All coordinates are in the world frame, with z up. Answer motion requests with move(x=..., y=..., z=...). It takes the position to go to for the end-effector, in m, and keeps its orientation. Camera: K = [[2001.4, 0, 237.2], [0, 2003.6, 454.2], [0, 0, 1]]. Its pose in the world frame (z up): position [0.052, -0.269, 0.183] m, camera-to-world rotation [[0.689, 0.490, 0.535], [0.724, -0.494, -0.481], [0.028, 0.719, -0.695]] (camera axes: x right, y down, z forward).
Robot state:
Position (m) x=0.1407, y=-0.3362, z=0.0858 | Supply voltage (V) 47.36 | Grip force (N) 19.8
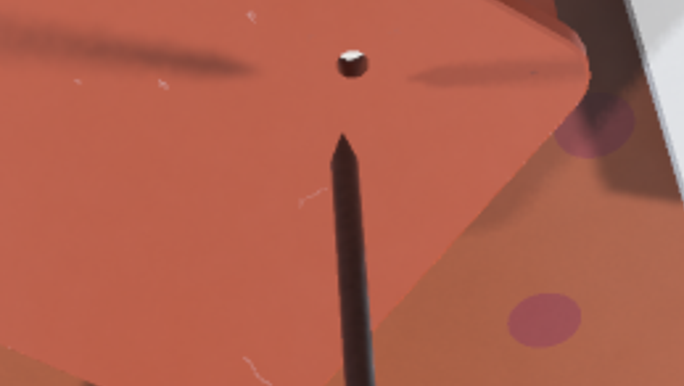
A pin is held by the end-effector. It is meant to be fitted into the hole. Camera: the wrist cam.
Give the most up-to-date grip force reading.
19.8 N

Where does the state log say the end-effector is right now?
x=0.1407, y=-0.3362, z=0.0858
